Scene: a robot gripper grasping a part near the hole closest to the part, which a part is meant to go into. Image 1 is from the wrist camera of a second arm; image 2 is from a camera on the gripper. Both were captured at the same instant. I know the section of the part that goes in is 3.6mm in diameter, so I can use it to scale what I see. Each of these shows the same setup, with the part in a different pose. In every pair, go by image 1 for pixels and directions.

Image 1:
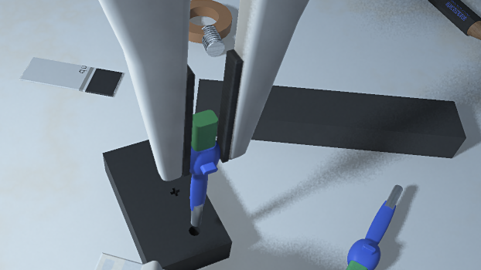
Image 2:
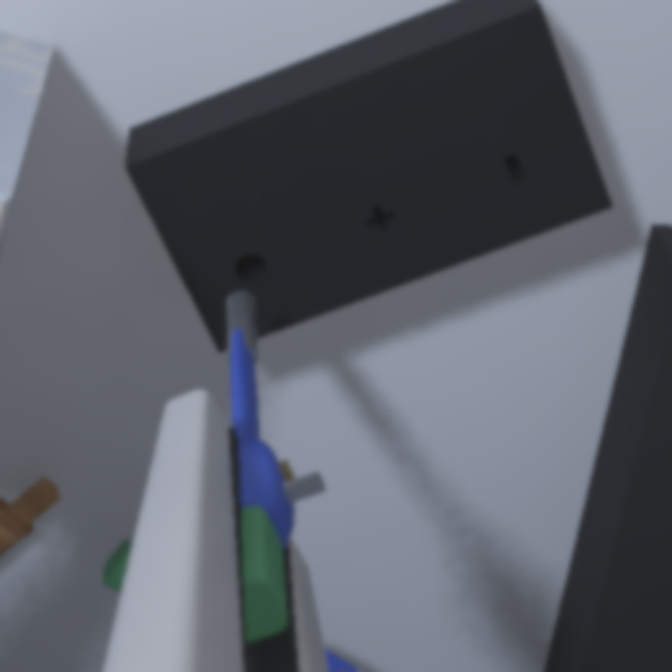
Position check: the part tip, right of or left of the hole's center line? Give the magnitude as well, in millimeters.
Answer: right, 0.3 mm
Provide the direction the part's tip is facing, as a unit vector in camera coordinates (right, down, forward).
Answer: [-0.03, 0.62, 0.78]

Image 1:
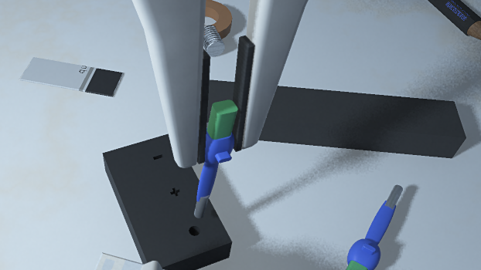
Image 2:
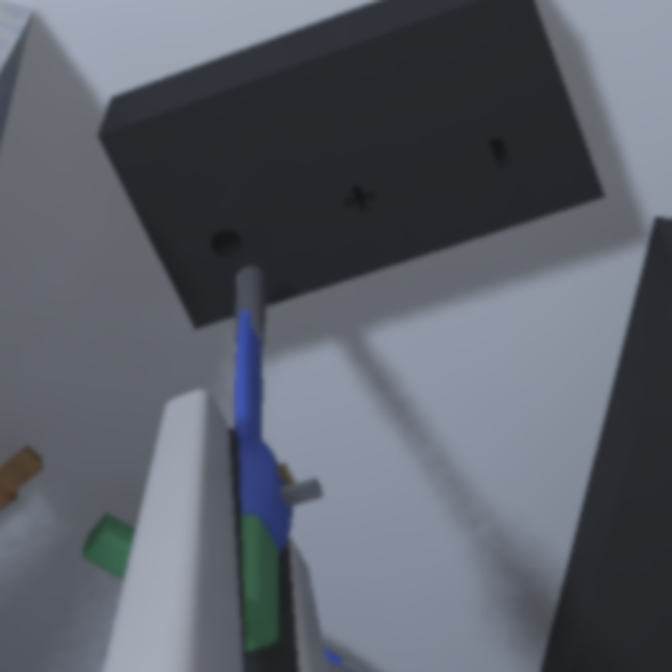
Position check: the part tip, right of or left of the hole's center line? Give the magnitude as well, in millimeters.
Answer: right, 1.1 mm
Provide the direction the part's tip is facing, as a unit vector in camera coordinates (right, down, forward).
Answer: [-0.12, 0.65, 0.75]

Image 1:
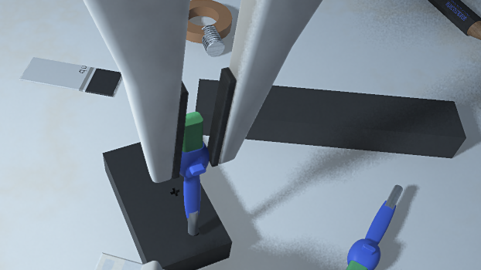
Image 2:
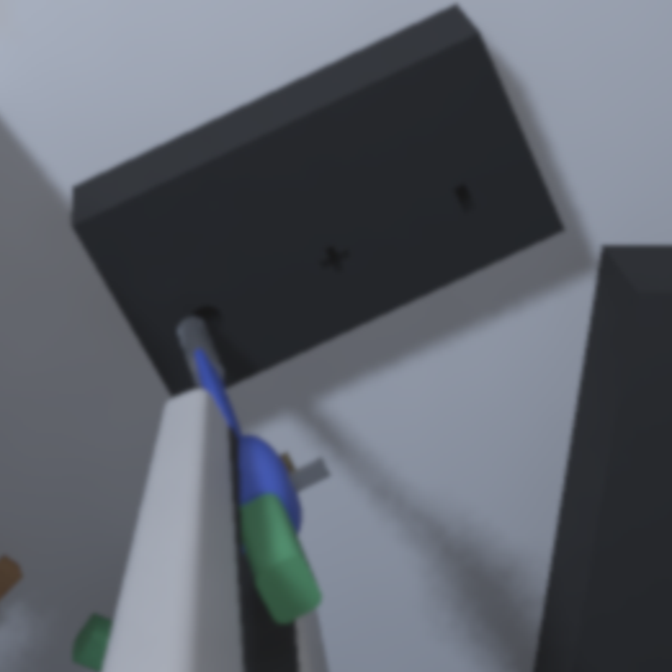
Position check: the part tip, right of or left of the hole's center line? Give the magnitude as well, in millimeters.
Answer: left, 0.4 mm
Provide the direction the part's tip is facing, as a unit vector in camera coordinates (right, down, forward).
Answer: [0.03, 0.70, 0.71]

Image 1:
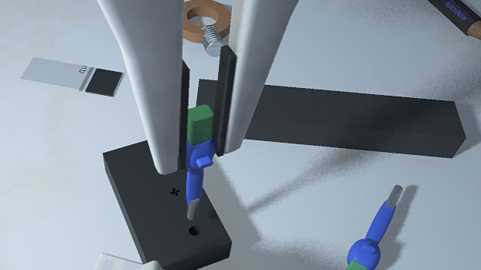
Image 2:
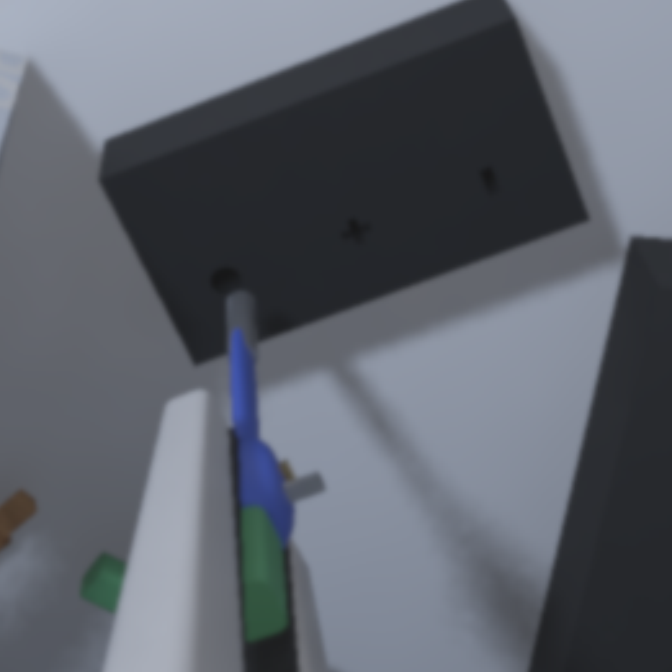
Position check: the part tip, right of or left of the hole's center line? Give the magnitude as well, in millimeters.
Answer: left, 1.1 mm
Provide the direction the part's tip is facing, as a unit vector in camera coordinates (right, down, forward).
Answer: [-0.03, 0.62, 0.78]

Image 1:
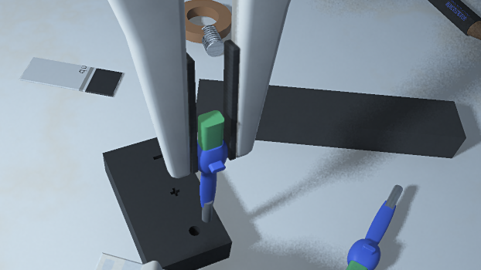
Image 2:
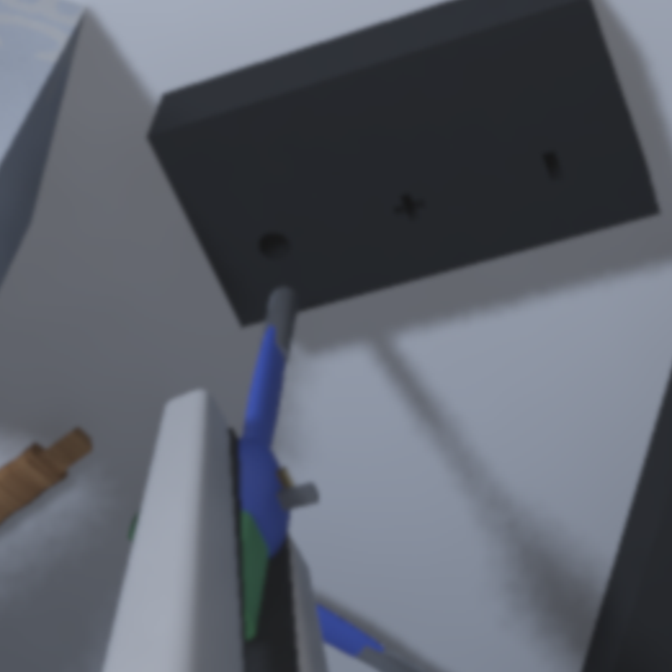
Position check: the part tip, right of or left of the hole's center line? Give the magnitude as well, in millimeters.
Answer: right, 3.9 mm
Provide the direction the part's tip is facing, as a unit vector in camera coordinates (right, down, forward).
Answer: [0.01, 0.61, 0.79]

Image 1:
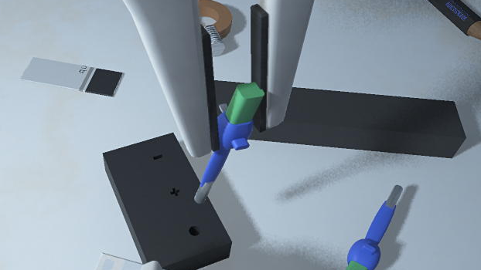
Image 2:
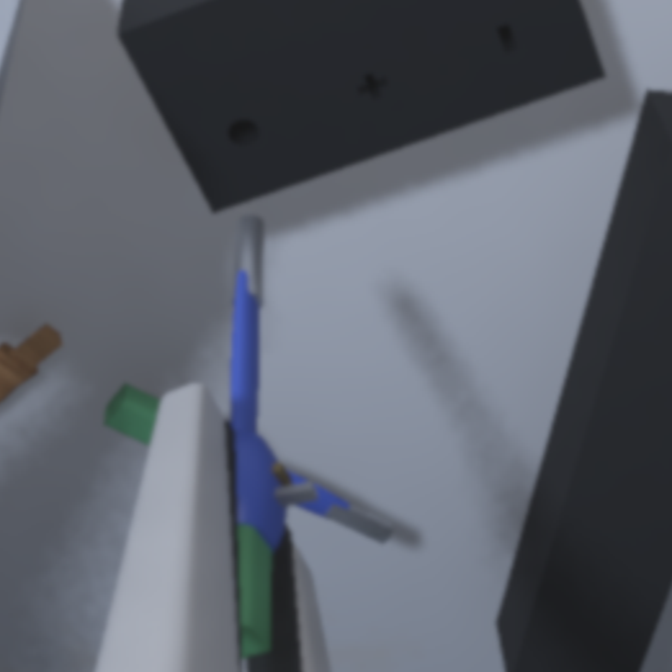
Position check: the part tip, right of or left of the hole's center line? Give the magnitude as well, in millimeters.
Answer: right, 0.8 mm
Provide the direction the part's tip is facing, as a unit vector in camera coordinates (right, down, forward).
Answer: [-0.22, 0.58, 0.78]
